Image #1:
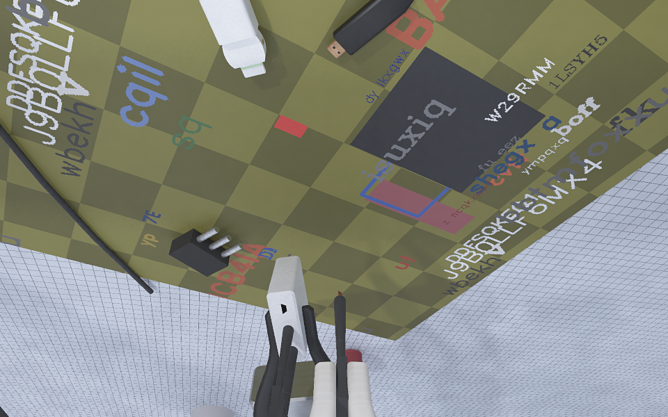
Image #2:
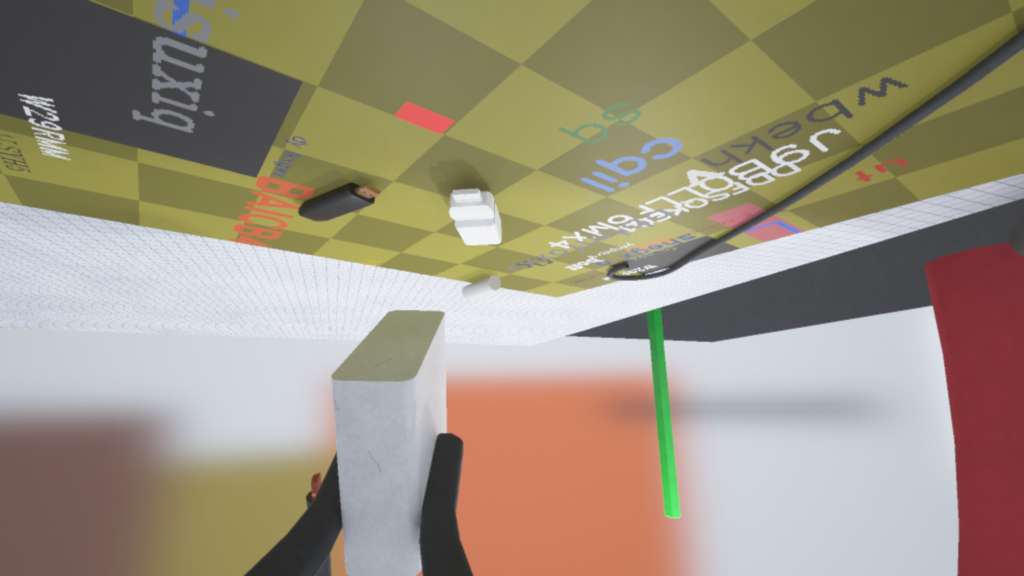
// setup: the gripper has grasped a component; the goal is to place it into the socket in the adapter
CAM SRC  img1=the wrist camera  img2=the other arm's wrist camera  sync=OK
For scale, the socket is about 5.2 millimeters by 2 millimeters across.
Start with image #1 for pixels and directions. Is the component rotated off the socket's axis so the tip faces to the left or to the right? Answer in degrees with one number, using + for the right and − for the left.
0.0
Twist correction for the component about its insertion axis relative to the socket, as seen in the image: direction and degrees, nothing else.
counterclockwise 11.7°
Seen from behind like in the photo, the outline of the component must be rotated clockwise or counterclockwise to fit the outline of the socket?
counterclockwise
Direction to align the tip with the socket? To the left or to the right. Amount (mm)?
Left, 24.3 mm
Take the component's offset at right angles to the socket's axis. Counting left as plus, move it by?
24.3 mm
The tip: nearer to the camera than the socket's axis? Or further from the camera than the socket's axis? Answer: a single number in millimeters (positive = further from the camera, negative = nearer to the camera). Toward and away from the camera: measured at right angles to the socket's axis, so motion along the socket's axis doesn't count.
-14.4
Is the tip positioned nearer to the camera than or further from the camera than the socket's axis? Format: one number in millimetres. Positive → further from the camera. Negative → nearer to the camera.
-14.4
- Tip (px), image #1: (339, 295)
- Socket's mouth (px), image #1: (284, 308)
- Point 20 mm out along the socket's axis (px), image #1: (279, 334)
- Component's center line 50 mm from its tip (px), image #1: (341, 373)
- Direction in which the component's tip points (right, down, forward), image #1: [0.00, -0.35, 0.94]
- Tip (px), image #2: (315, 477)
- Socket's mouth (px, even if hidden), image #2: (412, 472)
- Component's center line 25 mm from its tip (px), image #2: (322, 559)
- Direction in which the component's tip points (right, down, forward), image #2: [0.02, -0.97, -0.23]
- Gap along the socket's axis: 8.2 mm
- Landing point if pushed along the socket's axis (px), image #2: (312, 449)
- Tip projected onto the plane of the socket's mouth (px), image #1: (339, 285)
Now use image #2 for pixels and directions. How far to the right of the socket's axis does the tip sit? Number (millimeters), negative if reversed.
-22.6
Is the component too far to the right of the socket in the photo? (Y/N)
N
